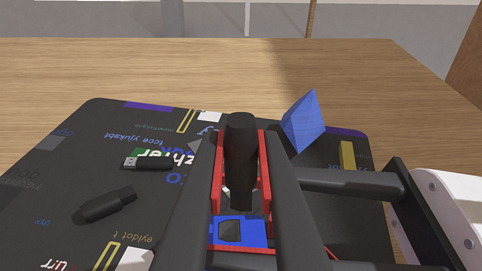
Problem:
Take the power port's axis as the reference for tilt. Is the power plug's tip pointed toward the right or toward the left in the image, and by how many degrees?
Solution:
Toward the right, 2°

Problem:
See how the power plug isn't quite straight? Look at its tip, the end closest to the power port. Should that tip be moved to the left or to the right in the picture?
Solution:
Left

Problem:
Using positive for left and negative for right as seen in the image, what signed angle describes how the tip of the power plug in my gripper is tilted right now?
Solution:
-2°

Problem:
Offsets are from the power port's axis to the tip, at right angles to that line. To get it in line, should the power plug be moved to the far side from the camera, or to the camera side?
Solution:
To the far side from the camera, 3 mm.

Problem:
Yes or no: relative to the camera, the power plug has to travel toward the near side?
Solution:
No

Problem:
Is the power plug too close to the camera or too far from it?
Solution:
Too close

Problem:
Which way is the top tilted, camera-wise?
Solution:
Away from the camera.

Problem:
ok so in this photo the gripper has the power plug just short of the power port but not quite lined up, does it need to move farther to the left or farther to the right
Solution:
farther to the left

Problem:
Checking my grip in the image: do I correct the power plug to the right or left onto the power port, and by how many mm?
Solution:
Left, 5 mm
